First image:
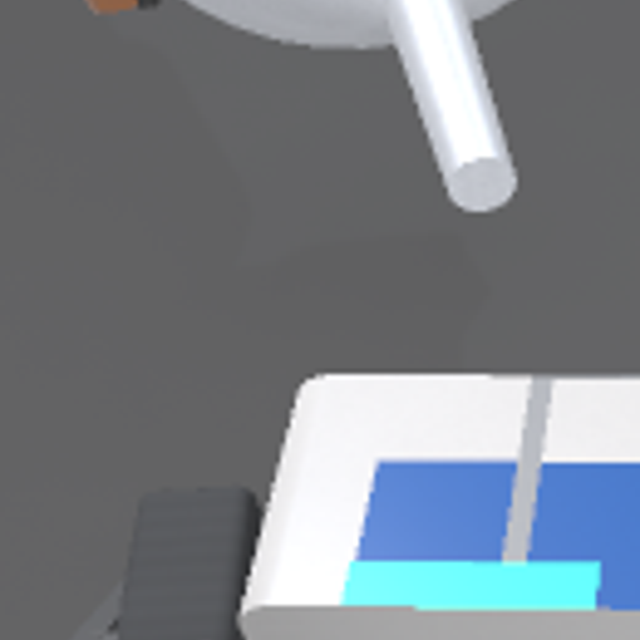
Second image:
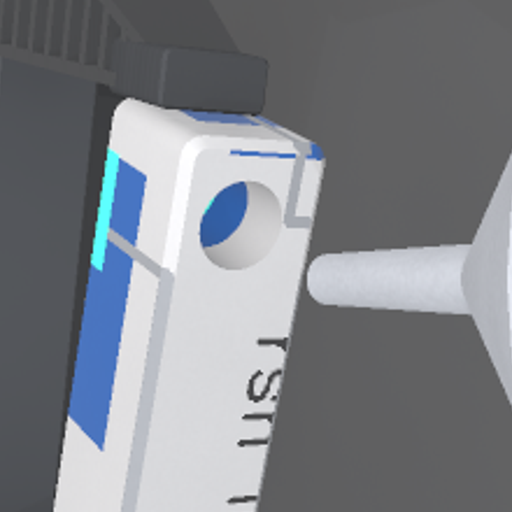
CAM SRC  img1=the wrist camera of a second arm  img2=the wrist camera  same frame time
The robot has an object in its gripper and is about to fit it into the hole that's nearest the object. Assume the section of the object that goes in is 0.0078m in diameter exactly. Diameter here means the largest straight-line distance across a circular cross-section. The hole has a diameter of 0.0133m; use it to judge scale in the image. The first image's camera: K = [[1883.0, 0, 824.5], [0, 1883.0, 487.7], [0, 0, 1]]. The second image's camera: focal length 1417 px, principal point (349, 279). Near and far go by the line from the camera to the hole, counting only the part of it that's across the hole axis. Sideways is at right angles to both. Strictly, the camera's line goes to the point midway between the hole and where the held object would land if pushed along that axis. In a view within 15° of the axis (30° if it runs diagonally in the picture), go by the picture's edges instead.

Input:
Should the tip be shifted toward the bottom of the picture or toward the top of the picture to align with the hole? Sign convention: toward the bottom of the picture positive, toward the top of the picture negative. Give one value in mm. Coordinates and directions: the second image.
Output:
0.2

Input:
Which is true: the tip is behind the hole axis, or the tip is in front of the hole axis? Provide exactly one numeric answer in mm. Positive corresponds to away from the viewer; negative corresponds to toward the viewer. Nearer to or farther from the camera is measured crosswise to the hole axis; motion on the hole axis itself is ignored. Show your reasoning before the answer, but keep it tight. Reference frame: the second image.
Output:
The second image: tip at (327, 279), hole at (241, 226)
The first image: tip at (482, 184), hole at (468, 449)
Let g be the gap along the axis, d the offset away from the second image's camera, and s the offset downward in the second image
s ≈ -0.2 mm
In the second image it looks 12.5 mm out along the axis: 0.56 g + 0.83 d = 12.5
In the first image it looks 24.2 mm out along the axis: 0.77 g - 0.48 d + 0.42 s = 24.2
Solving: g = 28.8 mm, d = -4.4 mm
So: -4.4

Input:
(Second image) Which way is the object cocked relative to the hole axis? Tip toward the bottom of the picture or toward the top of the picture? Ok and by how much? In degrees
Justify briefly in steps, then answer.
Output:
Tip at (327, 279)
30 mm back along its center line: (488, 279)
If it were straight, that would be at (474, 372)
The difference has a component of 86.0 px toward the top of the picture
At about 9.34 px/mm, that's 86.0 / 9.34 = 9.2 mm
Its back end leans asin(9.2 / 30) = 18° that way, so its tip points toward the bottom of the picture
So: 18° down
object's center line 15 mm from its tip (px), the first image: (450, 88)
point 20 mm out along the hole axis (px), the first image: (499, 281)
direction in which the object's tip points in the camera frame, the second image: [-0.58, 0.00, 0.81]
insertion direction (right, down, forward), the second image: [-0.54, -0.33, 0.78]
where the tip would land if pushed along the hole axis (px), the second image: (219, 210)
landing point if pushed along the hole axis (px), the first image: (435, 418)
